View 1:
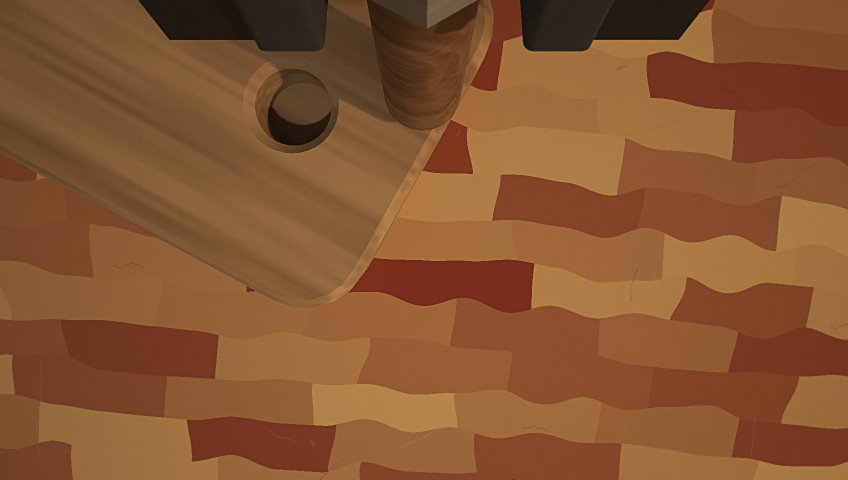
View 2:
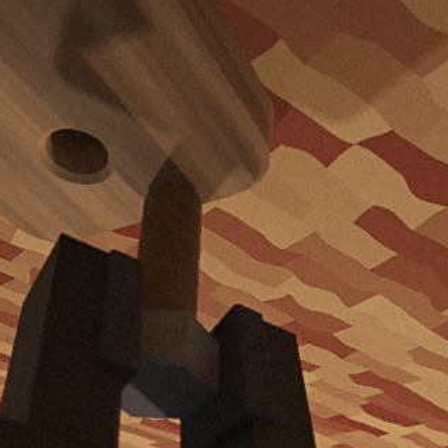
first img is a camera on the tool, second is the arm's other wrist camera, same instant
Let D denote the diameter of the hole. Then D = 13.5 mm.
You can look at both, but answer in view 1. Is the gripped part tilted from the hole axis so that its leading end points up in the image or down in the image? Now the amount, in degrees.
down, 10.9 deg

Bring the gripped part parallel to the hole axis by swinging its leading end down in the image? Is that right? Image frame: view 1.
no

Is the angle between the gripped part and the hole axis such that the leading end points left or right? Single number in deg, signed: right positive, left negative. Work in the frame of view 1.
1.3

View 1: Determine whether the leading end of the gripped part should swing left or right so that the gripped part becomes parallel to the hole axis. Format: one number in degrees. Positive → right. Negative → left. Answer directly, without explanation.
-1.3

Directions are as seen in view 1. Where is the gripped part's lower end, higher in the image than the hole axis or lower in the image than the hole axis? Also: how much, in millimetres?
higher, 1 mm

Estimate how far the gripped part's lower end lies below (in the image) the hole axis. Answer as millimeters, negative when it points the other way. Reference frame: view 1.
-1

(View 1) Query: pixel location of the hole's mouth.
(291, 105)

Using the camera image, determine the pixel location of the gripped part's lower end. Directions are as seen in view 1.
(422, 96)

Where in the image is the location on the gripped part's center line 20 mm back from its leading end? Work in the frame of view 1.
(422, 29)

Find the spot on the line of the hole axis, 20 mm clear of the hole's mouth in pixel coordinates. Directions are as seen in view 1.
(251, 70)

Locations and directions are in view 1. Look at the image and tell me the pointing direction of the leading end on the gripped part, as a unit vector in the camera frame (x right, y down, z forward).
[-0.01, 0.12, 0.99]

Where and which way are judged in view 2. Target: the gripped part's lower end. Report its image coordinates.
(173, 203)

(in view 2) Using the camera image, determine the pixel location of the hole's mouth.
(75, 158)

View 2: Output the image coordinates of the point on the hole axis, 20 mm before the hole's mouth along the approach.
(55, 237)

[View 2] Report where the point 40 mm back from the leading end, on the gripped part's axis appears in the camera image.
(159, 351)

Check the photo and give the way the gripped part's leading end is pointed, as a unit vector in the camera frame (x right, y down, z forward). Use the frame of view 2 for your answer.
[0.06, -0.82, 0.56]

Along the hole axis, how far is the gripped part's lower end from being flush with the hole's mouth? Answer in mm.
1 mm

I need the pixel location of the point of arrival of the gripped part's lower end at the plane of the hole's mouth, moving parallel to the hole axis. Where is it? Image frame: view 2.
(174, 198)

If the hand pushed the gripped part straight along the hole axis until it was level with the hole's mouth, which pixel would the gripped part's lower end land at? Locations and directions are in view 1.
(422, 98)

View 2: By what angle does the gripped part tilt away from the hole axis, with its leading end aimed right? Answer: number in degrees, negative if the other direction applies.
-1.9

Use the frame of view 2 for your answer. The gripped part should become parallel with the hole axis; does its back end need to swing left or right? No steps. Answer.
left
